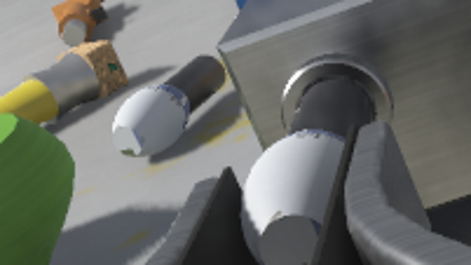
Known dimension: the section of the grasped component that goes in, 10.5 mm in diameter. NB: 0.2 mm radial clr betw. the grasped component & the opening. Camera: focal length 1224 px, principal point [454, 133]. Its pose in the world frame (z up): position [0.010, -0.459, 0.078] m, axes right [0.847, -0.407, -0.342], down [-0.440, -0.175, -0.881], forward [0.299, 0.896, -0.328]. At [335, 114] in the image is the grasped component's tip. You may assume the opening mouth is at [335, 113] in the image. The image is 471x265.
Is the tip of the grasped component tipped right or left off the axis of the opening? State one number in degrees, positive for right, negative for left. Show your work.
Tip at [335, 114]
30 mm back along its center line: [310, 201]
If it were straight, that would be at [308, 201]
The difference has a component of 1.2 px right
At about 8.61 px/mm, that's 1.2 / 8.61 = 0.1 mm
Its back end leans asin(0.1 / 30) = 0° that way
So: 0
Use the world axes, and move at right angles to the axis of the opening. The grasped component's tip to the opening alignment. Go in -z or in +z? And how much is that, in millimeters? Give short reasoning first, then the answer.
Move right ≈ 0.0 mm, along [0.70, -0.35, -0.62]
Move away from the camera ≈ 1.8 mm, along [-0.55, 0.28, -0.79]
z: 0.0 × -0.62 + 1.8 × -0.79 = -1.4 mm
So: -z, 1.4 mm
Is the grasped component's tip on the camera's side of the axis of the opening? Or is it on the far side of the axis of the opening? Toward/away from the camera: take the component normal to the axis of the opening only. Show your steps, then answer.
Tip at [335, 114], opening at [335, 113]
Gap along the axis ≈ 5.2 mm
Pushed straight in, it lands at [339, 102]
Its miss has a component of 11.8 px towards the camera
Scale that way ≈ 6.52 px/mm
Offset = 11.8 / 6.52 = 1.8 mm
So: camera's side
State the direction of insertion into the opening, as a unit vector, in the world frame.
[0.45, 0.89, 0.00]
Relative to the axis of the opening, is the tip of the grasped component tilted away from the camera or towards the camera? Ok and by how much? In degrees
0°
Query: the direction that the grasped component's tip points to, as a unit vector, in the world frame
[0.44, 0.90, 0.00]
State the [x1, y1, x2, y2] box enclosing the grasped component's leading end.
[300, 80, 371, 147]
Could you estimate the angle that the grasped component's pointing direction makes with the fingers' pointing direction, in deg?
1°
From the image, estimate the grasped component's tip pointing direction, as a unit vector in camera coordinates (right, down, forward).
[0.01, -0.35, 0.94]
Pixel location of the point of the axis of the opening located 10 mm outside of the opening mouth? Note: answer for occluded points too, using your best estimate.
[328, 138]
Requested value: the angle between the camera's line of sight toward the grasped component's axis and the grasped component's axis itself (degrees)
21°
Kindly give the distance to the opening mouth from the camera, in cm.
17.7 cm
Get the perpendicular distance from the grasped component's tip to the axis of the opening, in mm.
1.8 mm
